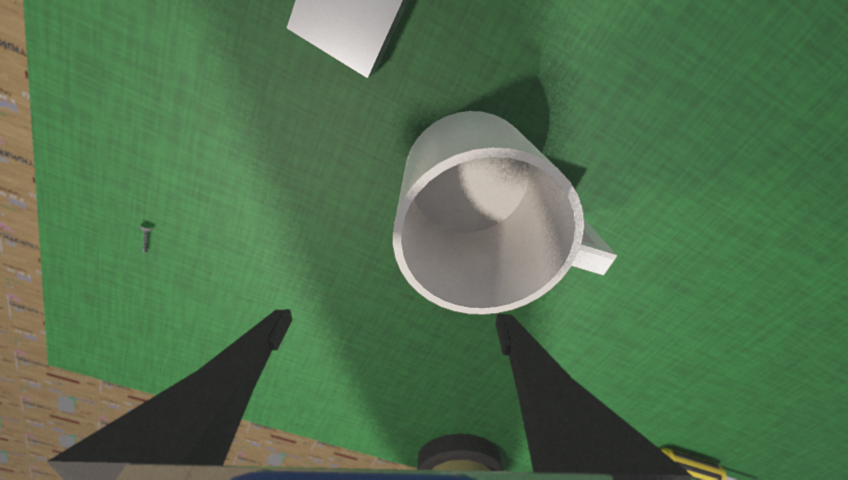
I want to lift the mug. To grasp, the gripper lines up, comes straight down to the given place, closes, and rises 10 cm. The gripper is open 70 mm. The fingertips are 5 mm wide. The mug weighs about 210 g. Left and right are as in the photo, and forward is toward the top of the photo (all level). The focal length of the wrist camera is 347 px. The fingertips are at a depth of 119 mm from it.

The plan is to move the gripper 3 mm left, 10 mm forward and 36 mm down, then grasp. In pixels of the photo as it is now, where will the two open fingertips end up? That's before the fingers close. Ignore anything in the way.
[309, 238] and [476, 242]

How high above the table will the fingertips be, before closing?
87 mm

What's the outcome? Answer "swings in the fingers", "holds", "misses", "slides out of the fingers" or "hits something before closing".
misses

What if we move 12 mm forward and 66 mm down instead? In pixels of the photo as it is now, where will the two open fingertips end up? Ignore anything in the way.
[333, 203] and [475, 206]

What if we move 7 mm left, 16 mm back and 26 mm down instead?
[302, 302] and [464, 305]

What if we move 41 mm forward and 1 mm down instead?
[266, 203] and [510, 208]

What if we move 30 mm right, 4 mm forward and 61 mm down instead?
[394, 223] and [537, 226]

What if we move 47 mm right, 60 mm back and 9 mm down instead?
[427, 403] and [583, 406]

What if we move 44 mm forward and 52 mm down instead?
[315, 146] and [485, 150]

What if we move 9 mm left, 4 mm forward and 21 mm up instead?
[230, 352] and [477, 357]

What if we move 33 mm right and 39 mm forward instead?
[380, 209] and [624, 214]
